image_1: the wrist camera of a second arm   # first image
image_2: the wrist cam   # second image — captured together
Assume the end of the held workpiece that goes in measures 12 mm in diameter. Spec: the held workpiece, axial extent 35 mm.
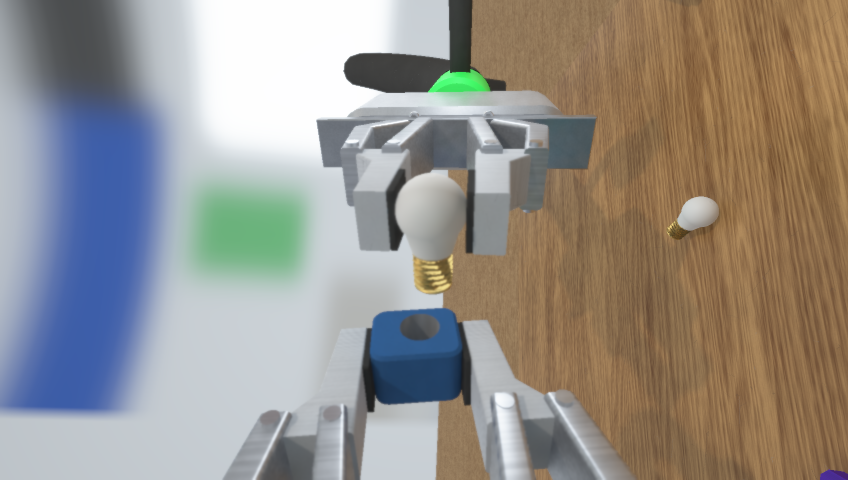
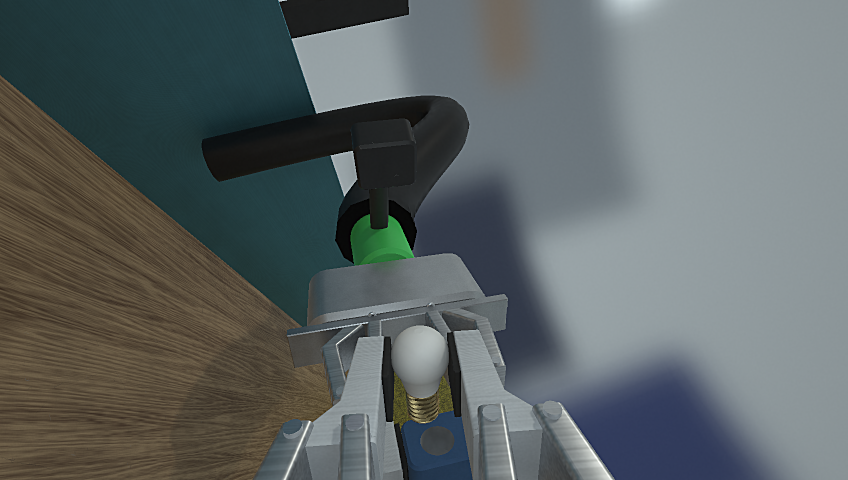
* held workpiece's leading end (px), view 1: [433, 283]
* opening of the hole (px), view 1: [419, 326]
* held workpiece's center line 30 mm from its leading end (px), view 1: [430, 192]
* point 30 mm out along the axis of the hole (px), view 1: [415, 246]
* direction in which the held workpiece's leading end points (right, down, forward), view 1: [0.03, 0.88, 0.47]
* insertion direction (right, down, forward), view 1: [0.03, 0.88, 0.47]
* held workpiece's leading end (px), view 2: [423, 411]
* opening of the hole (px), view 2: [437, 440]
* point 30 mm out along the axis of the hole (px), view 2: [434, 377]
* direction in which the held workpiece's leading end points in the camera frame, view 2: [0.04, 0.93, 0.37]
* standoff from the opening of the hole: 16.2 mm
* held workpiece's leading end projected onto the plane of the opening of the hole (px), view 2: [425, 443]
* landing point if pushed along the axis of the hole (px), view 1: [434, 324]
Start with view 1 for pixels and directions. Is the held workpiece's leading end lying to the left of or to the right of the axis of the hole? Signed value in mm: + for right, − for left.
4.8
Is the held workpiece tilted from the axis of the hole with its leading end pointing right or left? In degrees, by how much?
0°
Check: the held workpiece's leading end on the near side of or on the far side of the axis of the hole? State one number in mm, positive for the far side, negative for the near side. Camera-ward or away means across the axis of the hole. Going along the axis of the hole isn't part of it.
0.6
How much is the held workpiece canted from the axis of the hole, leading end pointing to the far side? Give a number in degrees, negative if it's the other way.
0
